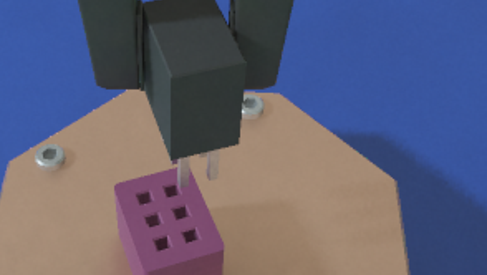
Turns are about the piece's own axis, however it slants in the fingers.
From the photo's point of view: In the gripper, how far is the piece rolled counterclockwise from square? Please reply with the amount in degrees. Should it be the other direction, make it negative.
17

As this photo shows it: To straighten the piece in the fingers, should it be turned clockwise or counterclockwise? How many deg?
17° clockwise

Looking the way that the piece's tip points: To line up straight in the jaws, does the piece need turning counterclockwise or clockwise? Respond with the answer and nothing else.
Clockwise
